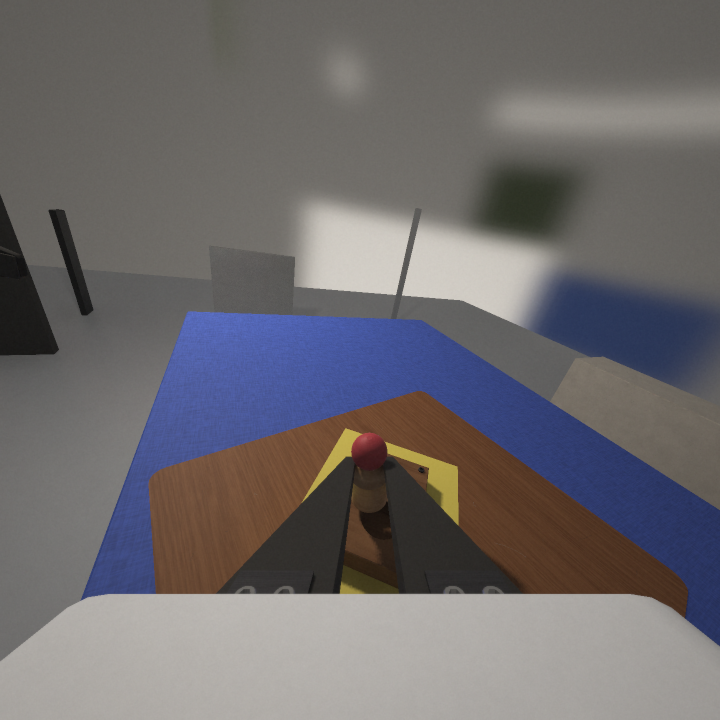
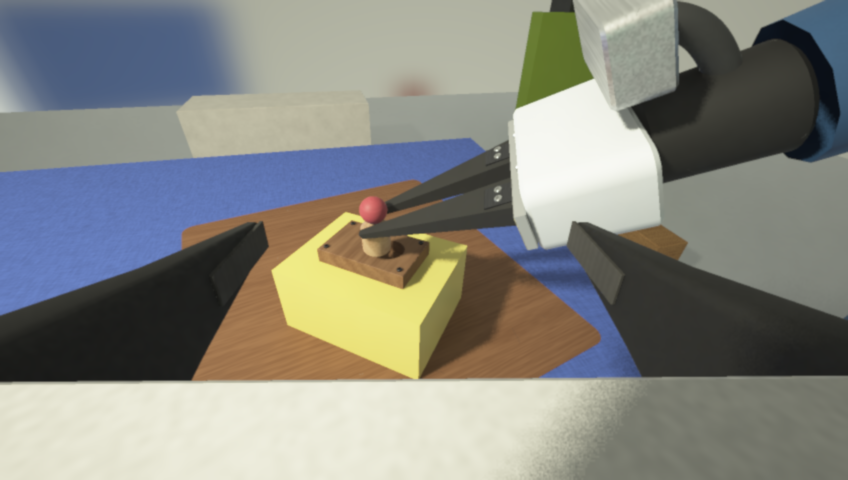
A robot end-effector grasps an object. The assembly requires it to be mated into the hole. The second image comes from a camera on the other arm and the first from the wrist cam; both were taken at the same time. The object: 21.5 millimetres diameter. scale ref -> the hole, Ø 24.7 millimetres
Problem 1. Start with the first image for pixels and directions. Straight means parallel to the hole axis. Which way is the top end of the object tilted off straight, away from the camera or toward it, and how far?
Toward the camera, 4 degrees

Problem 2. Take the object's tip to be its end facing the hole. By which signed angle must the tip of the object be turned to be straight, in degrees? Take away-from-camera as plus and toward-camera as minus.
-4°

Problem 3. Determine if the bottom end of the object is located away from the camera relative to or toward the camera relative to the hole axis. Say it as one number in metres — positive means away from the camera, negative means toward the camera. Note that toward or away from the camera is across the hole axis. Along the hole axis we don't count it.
0.005

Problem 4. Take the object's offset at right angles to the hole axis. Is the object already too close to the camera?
No

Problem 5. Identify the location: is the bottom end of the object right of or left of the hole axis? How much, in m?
left, 0.010 m
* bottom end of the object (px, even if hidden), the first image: (369, 496)
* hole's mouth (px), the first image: (381, 518)
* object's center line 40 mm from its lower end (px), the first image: (369, 447)
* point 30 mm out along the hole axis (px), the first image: (392, 483)
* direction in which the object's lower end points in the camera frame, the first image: [0.00, 0.88, 0.48]
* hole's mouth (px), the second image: (389, 249)
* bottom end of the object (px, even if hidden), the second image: (377, 246)
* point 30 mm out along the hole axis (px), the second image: (388, 217)
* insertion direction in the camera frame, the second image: [-0.03, 0.82, 0.58]
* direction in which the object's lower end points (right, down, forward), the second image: [-0.03, 0.70, 0.71]
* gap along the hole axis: 0.008 m
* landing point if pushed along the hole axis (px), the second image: (377, 254)
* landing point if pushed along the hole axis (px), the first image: (367, 504)

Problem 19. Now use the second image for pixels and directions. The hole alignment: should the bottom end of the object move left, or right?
right

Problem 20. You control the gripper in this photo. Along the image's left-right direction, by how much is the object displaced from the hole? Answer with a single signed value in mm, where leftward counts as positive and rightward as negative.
+9 mm
